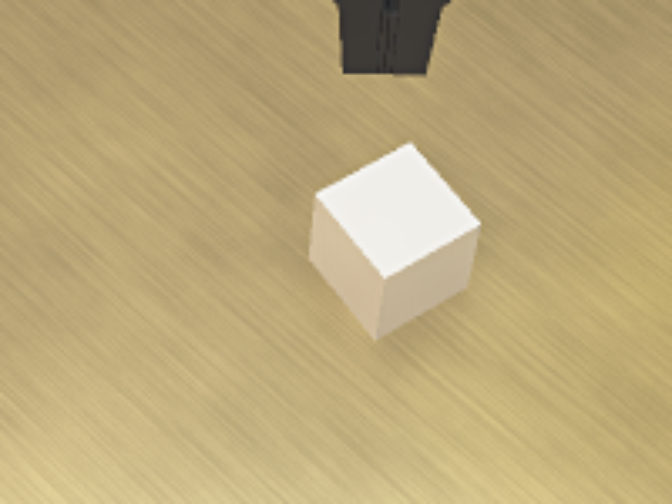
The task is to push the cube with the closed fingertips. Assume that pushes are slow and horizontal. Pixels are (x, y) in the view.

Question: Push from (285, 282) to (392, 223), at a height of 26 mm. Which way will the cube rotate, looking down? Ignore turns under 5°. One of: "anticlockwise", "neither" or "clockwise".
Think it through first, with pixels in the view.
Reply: In the view, it goes mostly right.
The center of mass is at (392, 241). Projected to the push's height, it's at (396, 221).
The push's line passes through the center of mass.
Pushing right, through the center of mass, slides it with almost no turn.
Answer: neither
